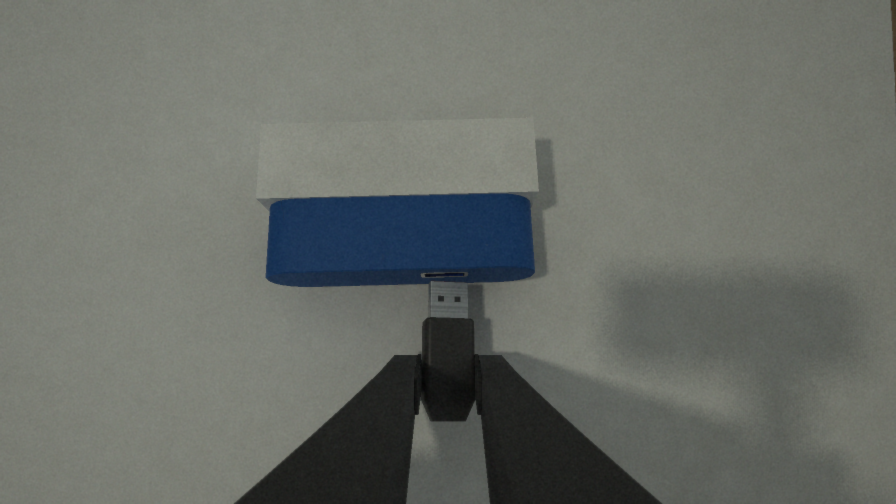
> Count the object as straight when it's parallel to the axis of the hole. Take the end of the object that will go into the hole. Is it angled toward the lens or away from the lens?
Away from the lens
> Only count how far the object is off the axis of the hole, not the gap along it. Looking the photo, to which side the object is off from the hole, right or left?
Right
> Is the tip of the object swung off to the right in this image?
Yes.
